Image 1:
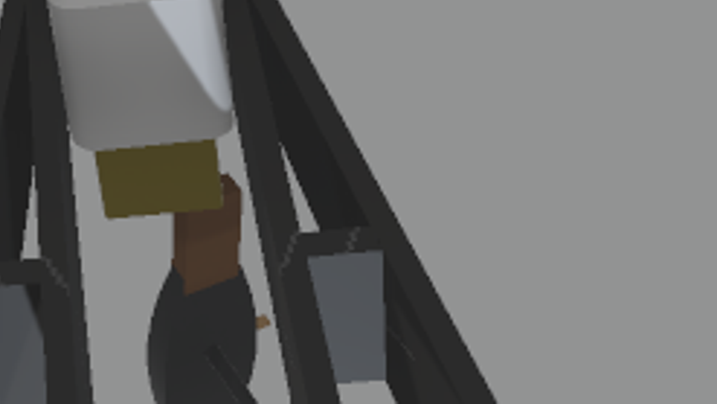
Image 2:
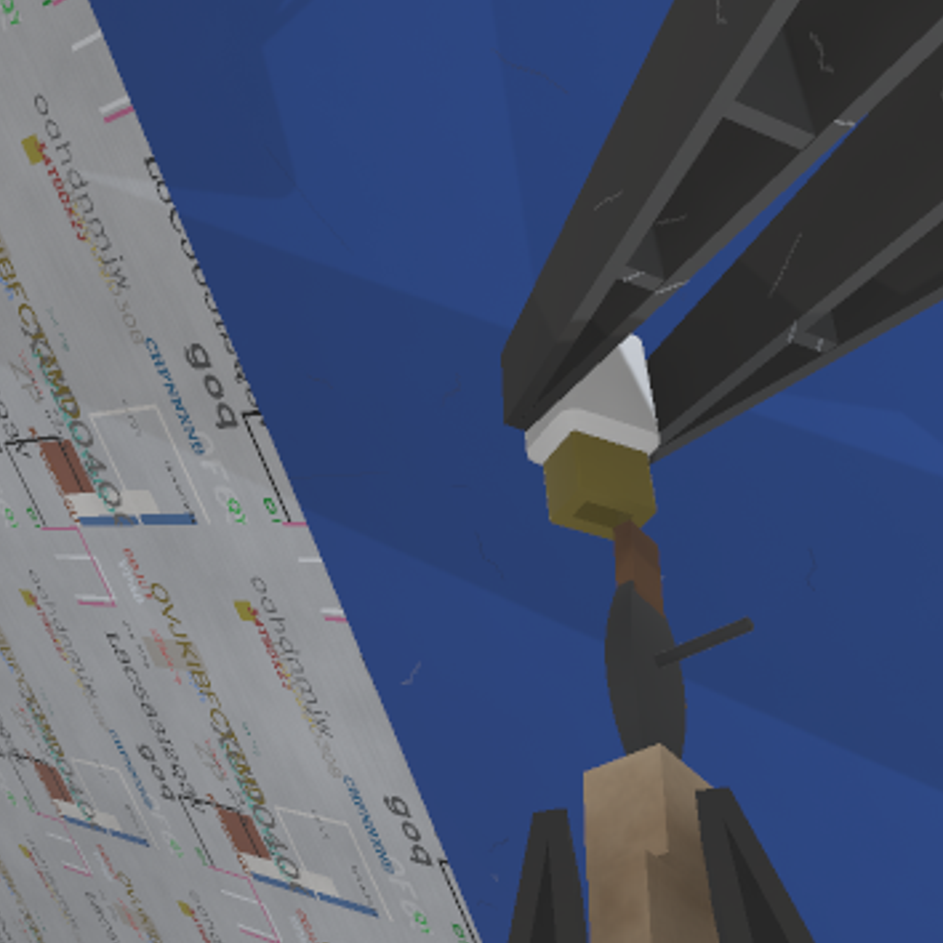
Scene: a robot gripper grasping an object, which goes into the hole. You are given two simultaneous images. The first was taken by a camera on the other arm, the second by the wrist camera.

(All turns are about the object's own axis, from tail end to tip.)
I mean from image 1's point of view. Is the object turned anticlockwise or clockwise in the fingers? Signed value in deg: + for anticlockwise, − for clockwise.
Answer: -28.9
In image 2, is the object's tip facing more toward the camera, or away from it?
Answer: away
